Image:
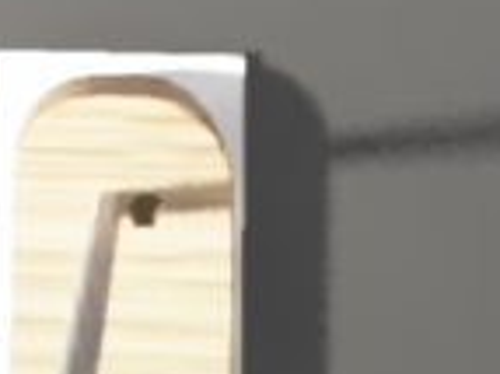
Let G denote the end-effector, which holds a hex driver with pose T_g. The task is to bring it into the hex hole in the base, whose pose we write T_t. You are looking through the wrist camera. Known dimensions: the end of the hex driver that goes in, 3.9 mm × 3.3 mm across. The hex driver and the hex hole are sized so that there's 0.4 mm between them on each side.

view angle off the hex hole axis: 20 deg

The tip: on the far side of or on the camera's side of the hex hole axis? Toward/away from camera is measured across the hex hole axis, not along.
camera's side

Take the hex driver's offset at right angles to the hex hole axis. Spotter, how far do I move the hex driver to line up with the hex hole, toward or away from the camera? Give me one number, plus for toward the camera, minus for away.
-1.3 mm

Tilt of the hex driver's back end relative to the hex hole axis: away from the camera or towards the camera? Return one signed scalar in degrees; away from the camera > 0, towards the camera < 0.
-1
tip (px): [107, 205]
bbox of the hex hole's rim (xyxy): [128, 194, 164, 228]
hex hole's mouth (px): [146, 211]

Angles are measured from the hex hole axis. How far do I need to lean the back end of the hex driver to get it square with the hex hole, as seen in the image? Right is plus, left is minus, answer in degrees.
5°
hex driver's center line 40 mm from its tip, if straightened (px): [121, 351]
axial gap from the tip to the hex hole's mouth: 0.3 mm

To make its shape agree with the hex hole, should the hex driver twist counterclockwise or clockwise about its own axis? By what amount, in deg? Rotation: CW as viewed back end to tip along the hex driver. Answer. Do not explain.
counterclockwise, 1 deg

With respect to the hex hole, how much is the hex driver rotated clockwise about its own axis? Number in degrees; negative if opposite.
1
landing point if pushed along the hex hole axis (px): [107, 204]
